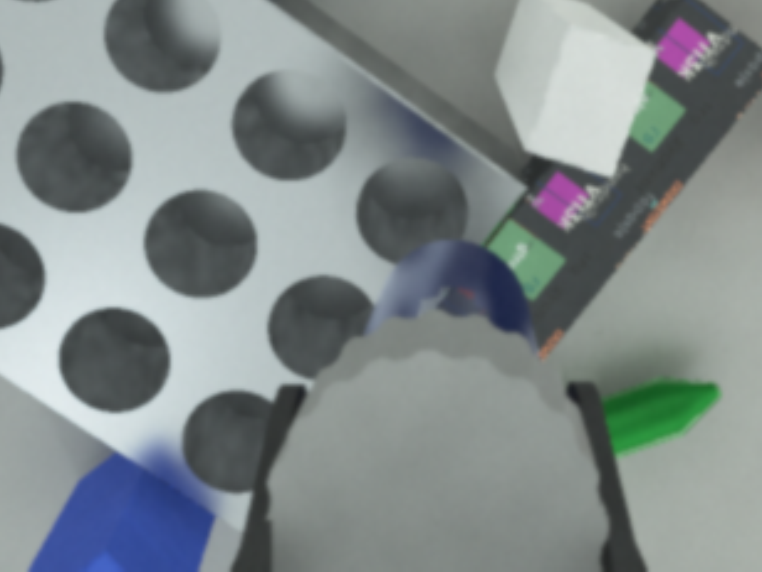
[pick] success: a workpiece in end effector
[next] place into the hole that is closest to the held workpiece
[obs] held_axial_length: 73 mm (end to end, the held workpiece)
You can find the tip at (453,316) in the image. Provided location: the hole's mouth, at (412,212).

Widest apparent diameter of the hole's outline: 113 px
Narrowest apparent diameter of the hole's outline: 108 px
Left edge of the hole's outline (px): (355,215)
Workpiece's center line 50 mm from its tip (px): (442,432)
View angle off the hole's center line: 21°
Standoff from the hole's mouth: 60.4 mm
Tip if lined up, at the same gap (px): (410,335)
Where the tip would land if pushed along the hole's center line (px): (442,198)
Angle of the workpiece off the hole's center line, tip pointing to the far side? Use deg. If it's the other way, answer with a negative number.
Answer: 12
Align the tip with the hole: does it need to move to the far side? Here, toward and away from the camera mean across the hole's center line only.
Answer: Yes
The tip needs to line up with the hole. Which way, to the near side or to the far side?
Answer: Far side
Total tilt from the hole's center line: 12°
